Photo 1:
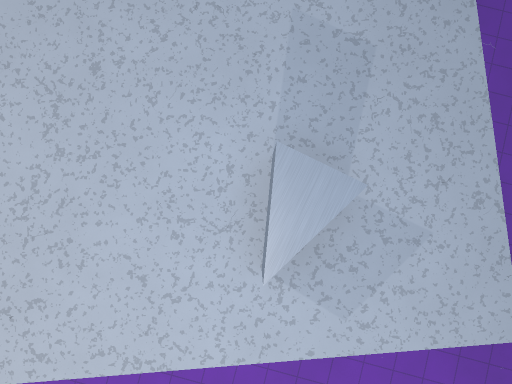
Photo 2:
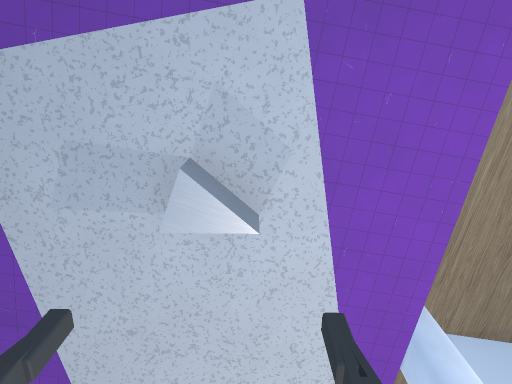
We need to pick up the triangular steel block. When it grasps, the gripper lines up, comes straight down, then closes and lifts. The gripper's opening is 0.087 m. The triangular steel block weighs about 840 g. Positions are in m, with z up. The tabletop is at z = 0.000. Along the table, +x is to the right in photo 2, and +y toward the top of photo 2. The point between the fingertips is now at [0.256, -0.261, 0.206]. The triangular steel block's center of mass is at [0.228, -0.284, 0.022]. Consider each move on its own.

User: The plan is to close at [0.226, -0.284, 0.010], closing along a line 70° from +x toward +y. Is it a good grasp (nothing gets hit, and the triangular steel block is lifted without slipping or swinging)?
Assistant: Yes

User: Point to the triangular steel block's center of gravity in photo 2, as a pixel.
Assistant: [203, 203]

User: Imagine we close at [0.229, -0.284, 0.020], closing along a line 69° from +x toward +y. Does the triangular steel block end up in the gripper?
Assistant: Yes.

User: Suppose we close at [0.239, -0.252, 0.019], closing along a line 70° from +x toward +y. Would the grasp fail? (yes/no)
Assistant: yes

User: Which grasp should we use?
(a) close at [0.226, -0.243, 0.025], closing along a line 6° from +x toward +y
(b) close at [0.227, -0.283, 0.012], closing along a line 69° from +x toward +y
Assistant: (b)
